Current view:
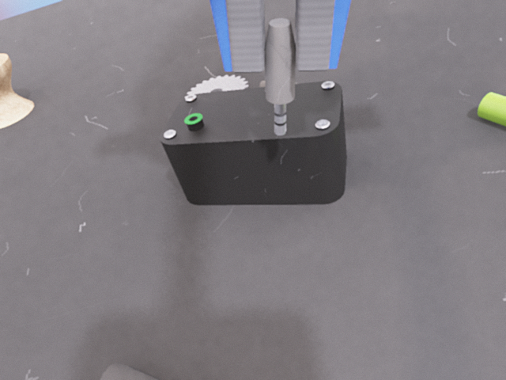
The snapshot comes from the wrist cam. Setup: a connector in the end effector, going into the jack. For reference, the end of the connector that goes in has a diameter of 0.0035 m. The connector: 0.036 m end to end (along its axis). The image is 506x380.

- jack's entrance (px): x=193, y=118
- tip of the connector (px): x=280, y=133
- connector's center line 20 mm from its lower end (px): x=280, y=78
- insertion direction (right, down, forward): [0.22, 0.72, 0.66]
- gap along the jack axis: 0.003 m
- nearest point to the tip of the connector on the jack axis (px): x=191, y=112
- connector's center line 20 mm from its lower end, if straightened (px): x=268, y=78
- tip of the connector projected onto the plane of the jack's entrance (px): x=281, y=140
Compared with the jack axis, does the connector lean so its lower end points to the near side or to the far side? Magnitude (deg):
5 deg to the far side
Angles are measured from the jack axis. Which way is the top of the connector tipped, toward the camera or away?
toward
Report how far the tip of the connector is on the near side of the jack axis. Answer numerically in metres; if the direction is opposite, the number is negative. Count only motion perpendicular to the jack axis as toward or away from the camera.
0.030
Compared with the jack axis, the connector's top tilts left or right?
right
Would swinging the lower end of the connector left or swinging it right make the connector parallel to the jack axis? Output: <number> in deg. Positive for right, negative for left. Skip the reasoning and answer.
9
